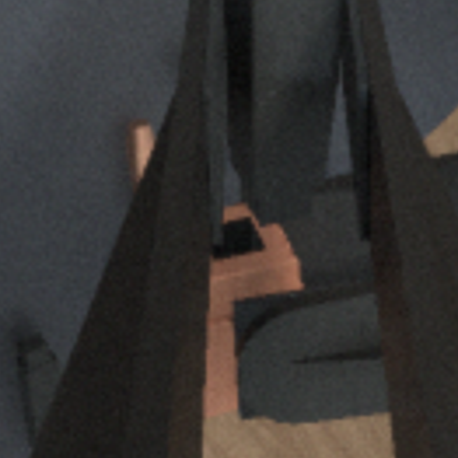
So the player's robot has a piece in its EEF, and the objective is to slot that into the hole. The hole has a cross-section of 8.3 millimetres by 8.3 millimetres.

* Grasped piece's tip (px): [274, 207]
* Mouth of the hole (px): [233, 238]
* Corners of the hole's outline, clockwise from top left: [199, 227], [250, 215], [267, 249], [214, 261]
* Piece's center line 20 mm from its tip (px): [279, 85]
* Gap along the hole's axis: 9.2 mm
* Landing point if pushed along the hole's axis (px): [274, 258]
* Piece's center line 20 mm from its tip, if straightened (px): [273, 88]

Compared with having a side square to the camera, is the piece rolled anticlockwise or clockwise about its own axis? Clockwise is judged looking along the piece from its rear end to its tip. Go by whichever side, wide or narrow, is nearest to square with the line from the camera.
Anticlockwise

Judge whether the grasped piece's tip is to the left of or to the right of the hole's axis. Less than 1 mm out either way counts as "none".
Right

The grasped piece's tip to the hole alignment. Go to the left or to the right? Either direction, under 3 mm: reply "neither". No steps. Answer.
Left

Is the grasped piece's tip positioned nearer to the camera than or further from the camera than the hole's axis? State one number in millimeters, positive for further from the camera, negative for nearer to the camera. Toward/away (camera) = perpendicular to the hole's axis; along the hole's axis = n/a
-4.8

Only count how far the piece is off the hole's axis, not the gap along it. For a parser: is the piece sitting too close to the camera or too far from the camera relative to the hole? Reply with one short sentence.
It is too close to the camera.

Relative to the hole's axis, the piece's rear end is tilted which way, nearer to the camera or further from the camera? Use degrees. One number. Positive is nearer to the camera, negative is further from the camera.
-2

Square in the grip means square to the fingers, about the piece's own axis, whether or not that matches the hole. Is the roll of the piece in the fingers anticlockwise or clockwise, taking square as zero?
Anticlockwise
